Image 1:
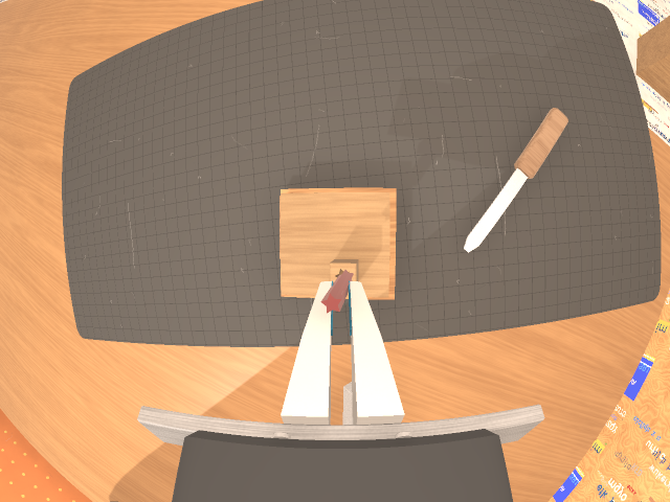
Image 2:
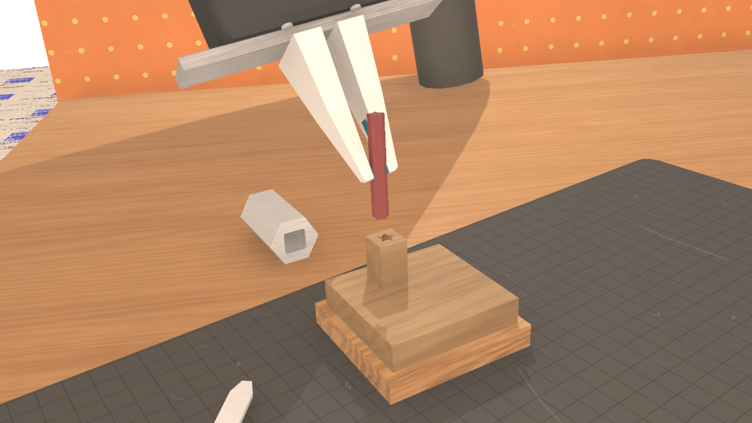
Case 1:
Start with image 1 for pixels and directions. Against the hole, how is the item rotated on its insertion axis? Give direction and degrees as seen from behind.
Clockwise 8.7°
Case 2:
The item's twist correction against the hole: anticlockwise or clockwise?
The twist correction is anticlockwise.
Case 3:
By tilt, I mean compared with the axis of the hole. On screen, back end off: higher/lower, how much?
Lower, 3.4°
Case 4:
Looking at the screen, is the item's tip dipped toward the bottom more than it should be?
No
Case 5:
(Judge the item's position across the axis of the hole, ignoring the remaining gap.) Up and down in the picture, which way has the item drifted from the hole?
Up
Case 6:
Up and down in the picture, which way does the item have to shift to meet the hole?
Down
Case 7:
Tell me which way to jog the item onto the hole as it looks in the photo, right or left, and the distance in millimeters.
Left, 3 millimeters
